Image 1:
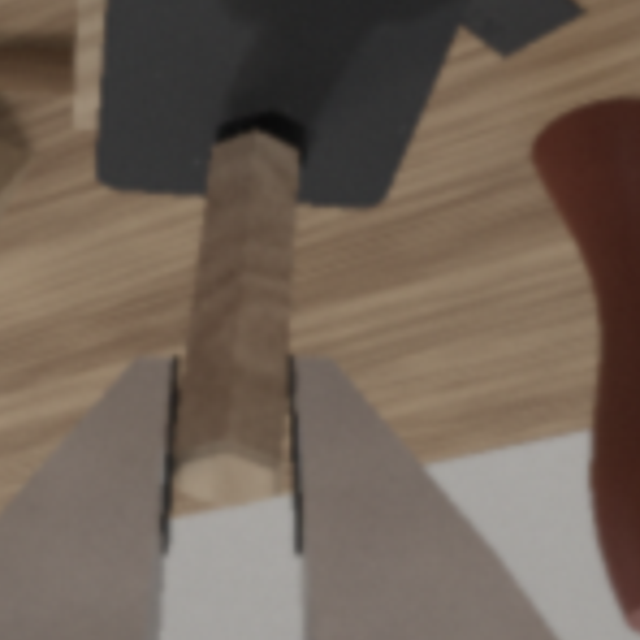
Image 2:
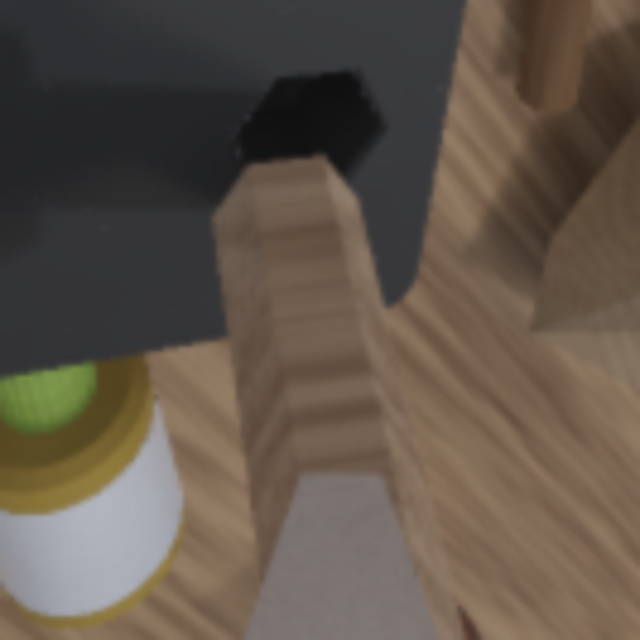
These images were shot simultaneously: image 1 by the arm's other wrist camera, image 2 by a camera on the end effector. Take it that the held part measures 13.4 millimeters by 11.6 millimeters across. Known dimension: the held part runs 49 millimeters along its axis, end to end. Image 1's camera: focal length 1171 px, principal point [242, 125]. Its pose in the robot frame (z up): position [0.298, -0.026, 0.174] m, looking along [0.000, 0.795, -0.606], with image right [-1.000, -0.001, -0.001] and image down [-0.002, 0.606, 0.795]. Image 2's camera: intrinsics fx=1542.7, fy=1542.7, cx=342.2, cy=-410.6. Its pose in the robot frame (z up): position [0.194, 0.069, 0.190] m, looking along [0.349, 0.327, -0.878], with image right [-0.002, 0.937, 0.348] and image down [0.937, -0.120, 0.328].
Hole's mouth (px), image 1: [263, 146]
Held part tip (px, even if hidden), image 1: [255, 162]
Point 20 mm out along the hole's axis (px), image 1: [265, 268]
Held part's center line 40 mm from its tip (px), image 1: [233, 413]
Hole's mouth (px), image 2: [309, 136]
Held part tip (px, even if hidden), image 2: [284, 200]
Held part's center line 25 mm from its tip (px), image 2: [330, 445]
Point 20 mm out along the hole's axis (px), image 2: [386, 287]
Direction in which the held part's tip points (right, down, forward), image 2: [-0.18, -0.41, 0.89]
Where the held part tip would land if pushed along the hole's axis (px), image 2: [264, 158]
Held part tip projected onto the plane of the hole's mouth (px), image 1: [255, 126]

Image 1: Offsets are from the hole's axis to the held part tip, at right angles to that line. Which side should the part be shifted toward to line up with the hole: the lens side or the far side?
the far side

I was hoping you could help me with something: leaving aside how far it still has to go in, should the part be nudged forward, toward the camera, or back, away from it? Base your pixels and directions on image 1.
back

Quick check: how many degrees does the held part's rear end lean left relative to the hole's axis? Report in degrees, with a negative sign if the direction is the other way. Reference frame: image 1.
+4

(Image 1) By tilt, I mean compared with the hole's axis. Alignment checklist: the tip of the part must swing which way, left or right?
left

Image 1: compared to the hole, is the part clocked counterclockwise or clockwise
counterclockwise

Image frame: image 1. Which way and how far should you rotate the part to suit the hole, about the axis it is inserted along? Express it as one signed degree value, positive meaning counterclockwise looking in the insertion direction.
-8°

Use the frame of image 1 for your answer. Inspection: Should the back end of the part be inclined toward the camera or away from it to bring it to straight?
The back end should be inclined 10° away from the camera.
